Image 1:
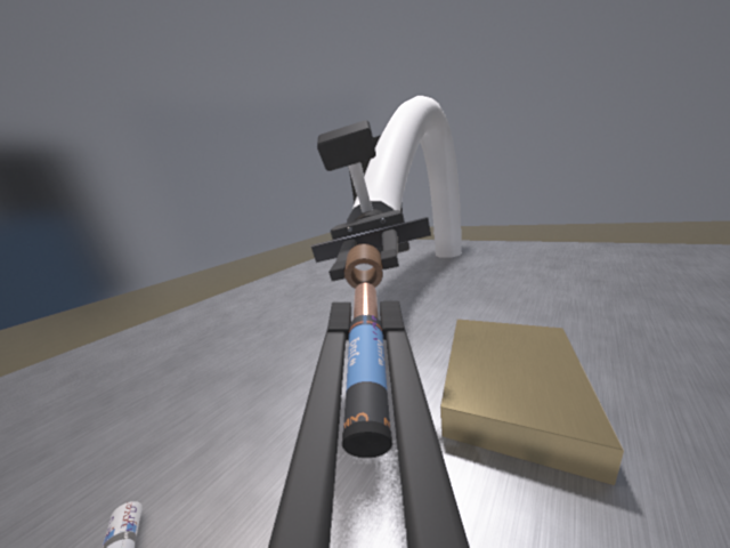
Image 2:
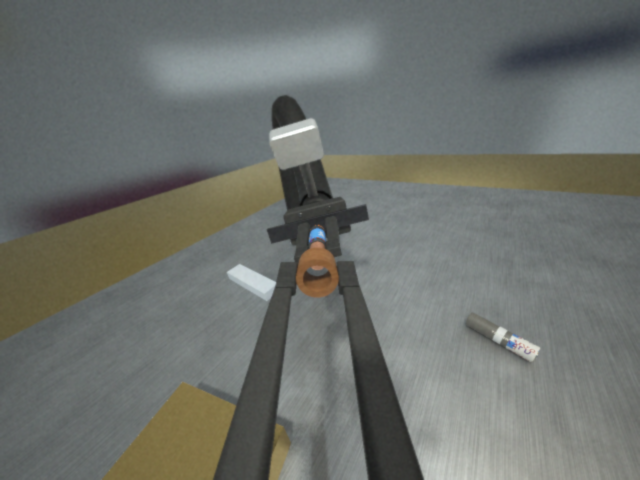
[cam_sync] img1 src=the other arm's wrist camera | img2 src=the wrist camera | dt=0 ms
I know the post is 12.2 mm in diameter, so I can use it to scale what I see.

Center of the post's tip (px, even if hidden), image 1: [365, 291]
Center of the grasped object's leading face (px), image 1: [364, 275]
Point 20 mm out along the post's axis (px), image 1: [365, 273]
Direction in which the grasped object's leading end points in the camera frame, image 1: [0.01, 0.52, -0.85]
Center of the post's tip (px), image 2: [317, 262]
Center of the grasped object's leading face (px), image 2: [317, 264]
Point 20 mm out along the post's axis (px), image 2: [317, 275]
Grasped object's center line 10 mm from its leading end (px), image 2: [317, 271]
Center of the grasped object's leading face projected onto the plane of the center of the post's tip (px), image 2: [317, 257]
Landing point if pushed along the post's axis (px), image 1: [364, 286]
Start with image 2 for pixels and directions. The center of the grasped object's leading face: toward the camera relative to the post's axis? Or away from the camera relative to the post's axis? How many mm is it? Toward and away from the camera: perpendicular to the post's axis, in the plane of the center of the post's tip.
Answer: 4 mm toward
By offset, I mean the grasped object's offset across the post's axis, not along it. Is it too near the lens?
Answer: Yes
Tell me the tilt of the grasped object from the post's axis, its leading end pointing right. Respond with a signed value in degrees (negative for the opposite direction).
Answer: 0
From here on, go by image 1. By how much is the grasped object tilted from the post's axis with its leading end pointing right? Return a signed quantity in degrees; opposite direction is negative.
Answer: 0
